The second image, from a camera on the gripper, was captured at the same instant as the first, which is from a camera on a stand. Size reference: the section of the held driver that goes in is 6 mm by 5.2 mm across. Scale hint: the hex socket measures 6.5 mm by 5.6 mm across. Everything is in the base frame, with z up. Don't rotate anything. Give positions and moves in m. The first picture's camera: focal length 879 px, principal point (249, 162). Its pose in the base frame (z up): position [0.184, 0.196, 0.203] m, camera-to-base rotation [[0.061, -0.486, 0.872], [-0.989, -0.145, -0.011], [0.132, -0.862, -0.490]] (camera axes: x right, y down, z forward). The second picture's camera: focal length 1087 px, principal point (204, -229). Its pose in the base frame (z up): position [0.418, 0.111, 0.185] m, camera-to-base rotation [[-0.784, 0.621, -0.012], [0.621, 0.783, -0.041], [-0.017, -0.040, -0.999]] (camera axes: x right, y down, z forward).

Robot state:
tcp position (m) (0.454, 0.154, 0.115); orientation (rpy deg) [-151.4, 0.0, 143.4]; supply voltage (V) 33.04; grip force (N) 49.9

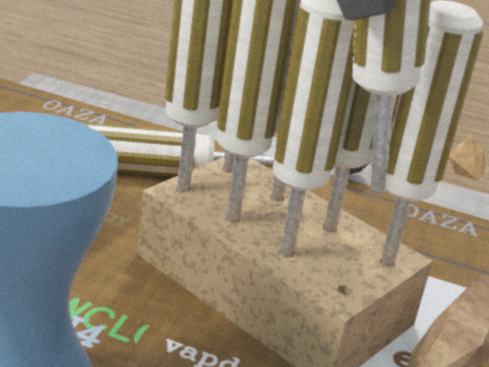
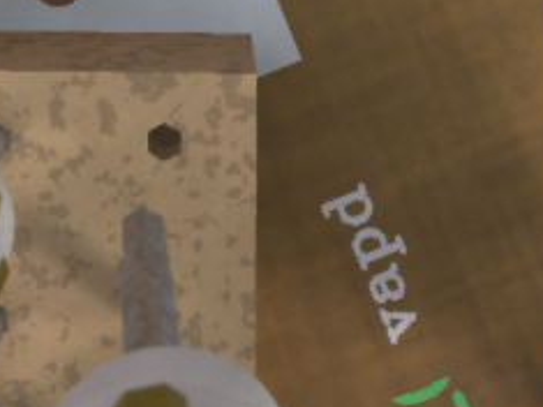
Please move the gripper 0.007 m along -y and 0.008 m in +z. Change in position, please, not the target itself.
(0.000, -0.007, 0.008)
